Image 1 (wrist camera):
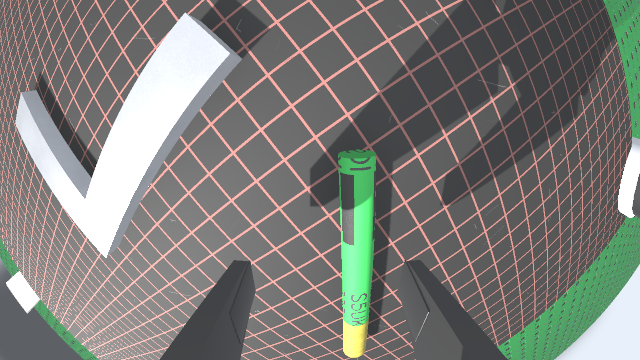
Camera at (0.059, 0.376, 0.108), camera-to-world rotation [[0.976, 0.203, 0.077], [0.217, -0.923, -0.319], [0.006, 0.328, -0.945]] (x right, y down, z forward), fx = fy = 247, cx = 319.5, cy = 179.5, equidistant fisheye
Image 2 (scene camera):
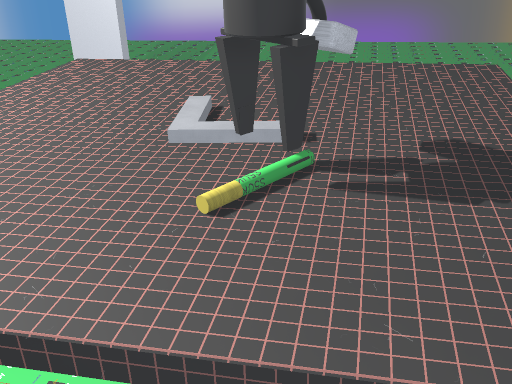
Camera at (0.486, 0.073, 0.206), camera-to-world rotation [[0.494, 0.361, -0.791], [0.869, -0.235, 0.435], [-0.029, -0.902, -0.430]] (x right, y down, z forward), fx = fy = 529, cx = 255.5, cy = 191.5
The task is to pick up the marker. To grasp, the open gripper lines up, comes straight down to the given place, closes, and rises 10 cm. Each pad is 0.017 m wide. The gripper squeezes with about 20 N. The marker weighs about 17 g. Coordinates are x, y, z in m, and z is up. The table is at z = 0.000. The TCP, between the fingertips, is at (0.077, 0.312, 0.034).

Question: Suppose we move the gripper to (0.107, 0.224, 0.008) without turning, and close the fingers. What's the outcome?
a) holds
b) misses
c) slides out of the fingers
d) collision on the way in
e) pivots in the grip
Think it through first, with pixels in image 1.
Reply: Open fingertips: (295, 346) and (379, 344)
Their height above the table: 0.008 m
Way in: clear.
The fingers overlap it by 0.008 m from their tips.
Width at the pads: 0.016 m
Once gripped, the pads press on it head-on.
Weight: about 17 g
Center of mass: (357, 282), 0.065 m horizontally from the middle of where it's gripped
The pads can hold that.
Answer: a
